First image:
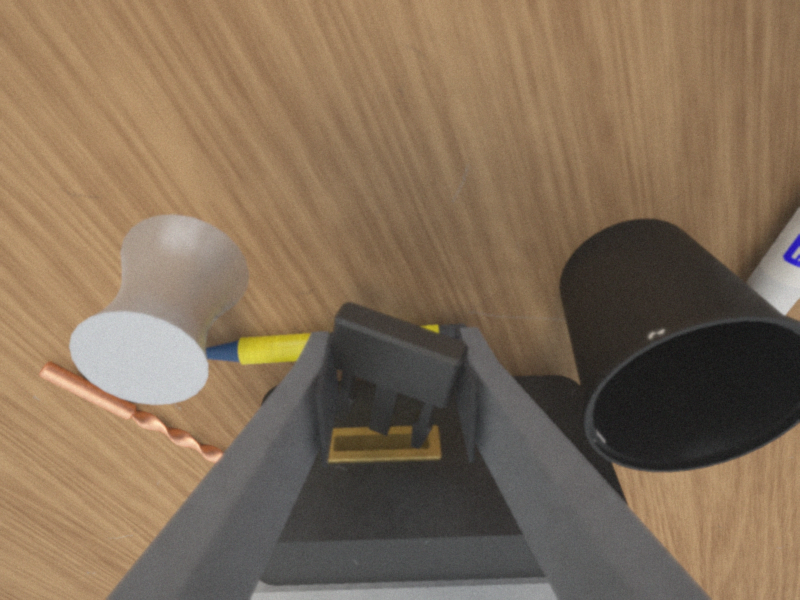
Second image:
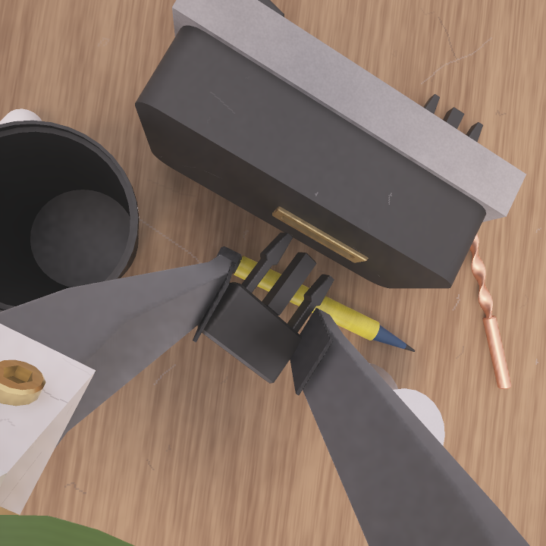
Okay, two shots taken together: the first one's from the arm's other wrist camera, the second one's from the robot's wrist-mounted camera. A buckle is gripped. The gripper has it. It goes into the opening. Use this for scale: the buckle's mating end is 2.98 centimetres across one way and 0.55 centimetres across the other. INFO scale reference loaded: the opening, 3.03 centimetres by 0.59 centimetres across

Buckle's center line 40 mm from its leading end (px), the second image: [241, 348]
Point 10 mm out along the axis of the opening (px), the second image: [305, 262]
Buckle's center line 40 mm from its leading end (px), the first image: [399, 340]
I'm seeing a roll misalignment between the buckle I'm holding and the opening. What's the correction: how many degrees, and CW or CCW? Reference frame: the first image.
20° CCW
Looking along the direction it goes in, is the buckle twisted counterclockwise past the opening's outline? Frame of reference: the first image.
No.
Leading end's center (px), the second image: [308, 256]
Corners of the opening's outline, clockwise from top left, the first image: [333, 435], [429, 433], [430, 448], [332, 451]
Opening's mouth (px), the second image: [318, 237]
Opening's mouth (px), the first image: [381, 442]
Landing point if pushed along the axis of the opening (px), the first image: [381, 442]
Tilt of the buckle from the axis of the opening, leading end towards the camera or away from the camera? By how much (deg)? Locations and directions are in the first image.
Away, 6°
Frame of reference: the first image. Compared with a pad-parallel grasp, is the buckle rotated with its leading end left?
Yes
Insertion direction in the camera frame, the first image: [0.01, 0.78, 0.63]
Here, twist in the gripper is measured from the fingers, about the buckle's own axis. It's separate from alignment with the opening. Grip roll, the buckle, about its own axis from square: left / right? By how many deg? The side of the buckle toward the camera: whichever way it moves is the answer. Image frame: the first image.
Left, 21°
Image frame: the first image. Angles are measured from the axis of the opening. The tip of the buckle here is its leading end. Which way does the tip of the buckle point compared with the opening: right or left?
Left
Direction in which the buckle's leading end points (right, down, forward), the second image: [0.58, -0.78, 0.22]
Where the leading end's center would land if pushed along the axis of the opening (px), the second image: [318, 237]
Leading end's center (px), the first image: [380, 426]
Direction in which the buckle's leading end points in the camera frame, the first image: [-0.14, 0.71, 0.69]
